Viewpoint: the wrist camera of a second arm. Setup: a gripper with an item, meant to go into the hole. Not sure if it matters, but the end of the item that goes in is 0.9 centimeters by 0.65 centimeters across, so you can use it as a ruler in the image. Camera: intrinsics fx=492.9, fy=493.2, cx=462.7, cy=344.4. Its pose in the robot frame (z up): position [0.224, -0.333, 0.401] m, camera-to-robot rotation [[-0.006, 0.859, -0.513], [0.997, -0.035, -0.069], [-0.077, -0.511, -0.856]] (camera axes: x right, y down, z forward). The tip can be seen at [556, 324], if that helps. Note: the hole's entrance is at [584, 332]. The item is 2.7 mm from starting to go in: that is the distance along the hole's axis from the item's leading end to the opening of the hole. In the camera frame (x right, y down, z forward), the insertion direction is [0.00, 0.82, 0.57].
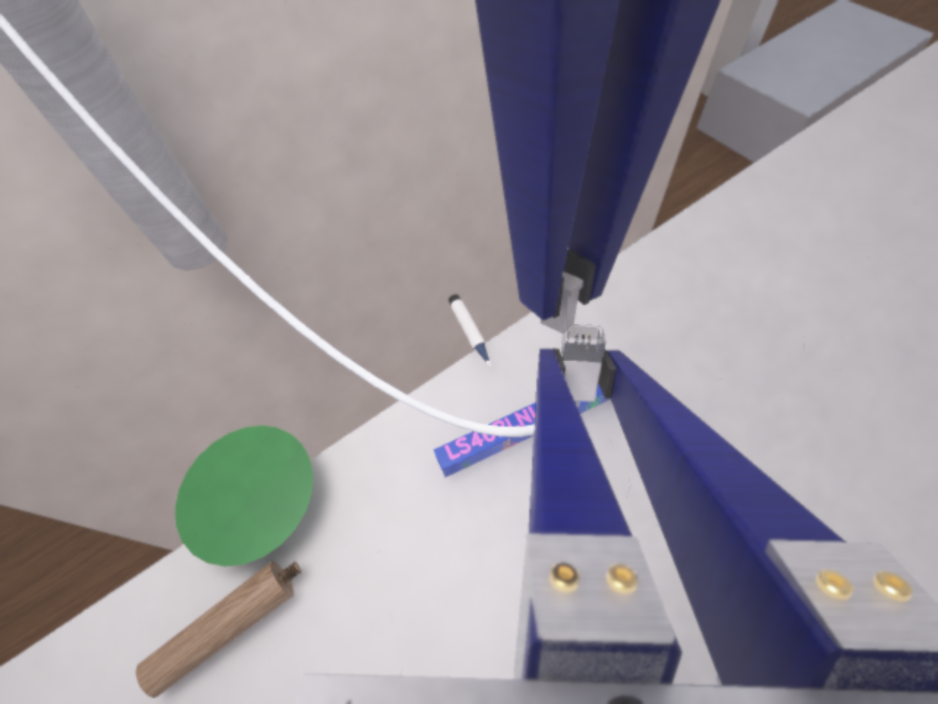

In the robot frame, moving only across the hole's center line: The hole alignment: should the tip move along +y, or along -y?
+y
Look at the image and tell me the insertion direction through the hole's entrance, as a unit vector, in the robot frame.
[0.42, -0.06, -0.91]
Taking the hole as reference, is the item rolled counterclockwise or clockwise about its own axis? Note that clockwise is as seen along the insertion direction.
Clockwise
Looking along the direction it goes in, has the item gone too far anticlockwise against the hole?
No
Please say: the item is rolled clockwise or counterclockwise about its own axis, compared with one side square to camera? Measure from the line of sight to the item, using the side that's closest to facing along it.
Clockwise
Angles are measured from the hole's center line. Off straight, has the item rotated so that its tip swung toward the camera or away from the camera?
Away from the camera
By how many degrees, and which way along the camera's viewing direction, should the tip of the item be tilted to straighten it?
7° toward the camera
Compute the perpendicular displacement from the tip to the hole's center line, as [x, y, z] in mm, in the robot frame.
[0.7, 8.9, -0.3]
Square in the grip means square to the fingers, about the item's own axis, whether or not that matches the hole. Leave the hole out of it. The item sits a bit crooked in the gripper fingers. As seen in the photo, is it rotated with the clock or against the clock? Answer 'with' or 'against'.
against
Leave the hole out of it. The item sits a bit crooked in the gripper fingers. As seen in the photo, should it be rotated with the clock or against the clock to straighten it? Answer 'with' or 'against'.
with
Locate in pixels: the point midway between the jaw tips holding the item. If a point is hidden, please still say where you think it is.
[560, 302]
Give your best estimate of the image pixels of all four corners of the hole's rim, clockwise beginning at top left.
[568, 325], [598, 327], [600, 339], [569, 337]
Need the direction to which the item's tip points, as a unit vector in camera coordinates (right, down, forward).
[0.03, 0.75, 0.66]
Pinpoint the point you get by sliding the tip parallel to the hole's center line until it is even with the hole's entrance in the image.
[556, 331]
